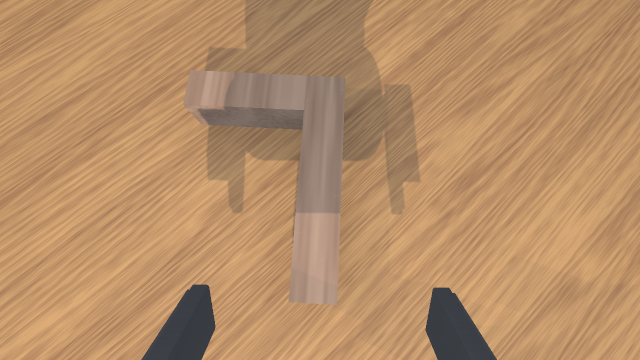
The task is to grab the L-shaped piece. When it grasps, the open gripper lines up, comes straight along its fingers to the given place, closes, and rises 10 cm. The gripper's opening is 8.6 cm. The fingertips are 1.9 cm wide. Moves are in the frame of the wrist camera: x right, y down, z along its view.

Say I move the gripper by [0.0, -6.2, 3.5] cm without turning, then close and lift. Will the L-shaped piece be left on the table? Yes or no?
No
